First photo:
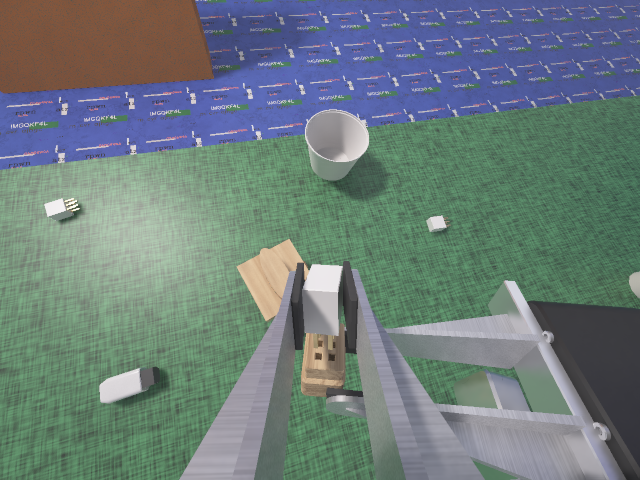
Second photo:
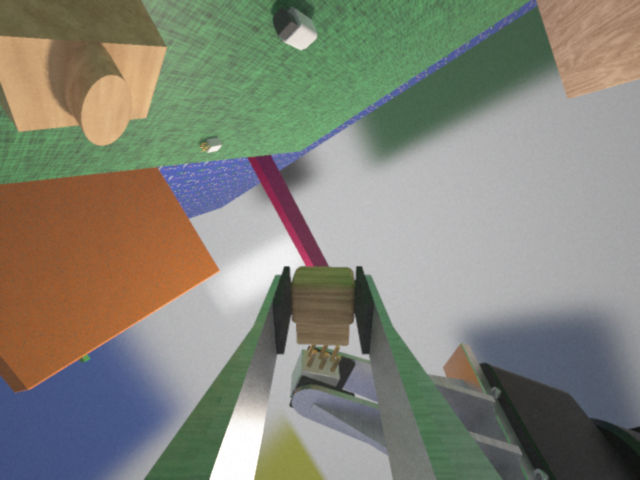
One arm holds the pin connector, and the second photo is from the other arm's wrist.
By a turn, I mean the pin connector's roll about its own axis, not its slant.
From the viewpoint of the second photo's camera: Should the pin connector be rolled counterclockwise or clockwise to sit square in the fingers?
clockwise
